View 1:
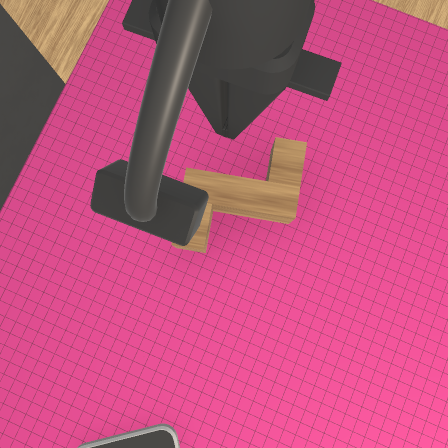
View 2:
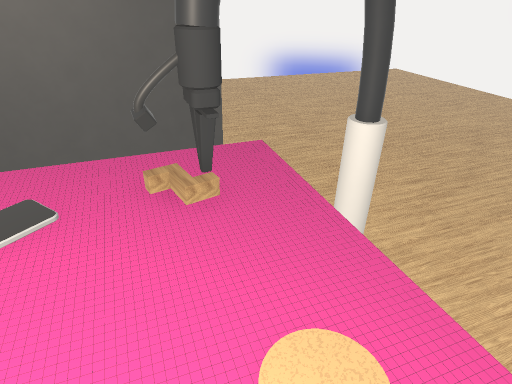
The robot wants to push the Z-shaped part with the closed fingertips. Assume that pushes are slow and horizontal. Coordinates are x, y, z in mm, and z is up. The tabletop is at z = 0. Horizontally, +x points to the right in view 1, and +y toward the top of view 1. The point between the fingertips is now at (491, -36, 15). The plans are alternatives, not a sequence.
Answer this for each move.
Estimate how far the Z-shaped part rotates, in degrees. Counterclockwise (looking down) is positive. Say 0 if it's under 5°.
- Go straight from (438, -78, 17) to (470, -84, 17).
0
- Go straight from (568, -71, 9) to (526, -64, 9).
15
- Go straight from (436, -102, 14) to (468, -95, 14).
0
